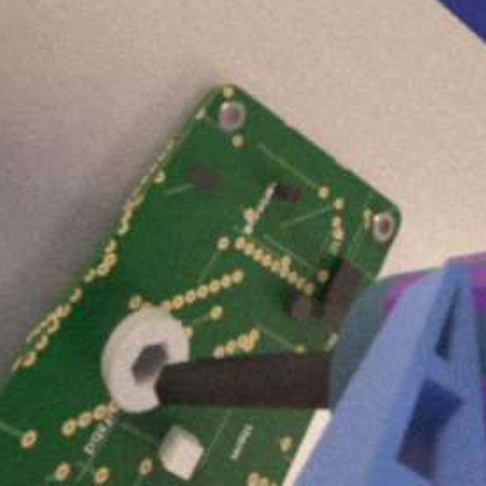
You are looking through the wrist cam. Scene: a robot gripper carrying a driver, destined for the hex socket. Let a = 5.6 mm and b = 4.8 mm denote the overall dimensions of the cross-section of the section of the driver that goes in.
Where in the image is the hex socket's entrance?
(150, 364)
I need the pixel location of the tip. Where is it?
(169, 382)
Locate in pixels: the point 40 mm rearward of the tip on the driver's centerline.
(313, 379)
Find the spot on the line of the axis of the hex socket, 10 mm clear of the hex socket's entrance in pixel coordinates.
(165, 386)
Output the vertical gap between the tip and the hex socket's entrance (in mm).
10 mm
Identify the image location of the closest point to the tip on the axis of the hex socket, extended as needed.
(166, 387)
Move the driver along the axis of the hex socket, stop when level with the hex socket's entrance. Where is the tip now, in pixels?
(153, 360)
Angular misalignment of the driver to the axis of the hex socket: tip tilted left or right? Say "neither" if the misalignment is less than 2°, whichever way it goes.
Left
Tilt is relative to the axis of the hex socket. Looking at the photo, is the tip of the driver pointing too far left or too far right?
It's pointing too far left.
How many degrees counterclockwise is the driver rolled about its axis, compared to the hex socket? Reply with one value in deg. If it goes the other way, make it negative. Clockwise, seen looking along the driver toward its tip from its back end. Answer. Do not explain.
0
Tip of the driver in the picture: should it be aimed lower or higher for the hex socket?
higher
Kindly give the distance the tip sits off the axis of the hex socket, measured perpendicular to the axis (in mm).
1 mm
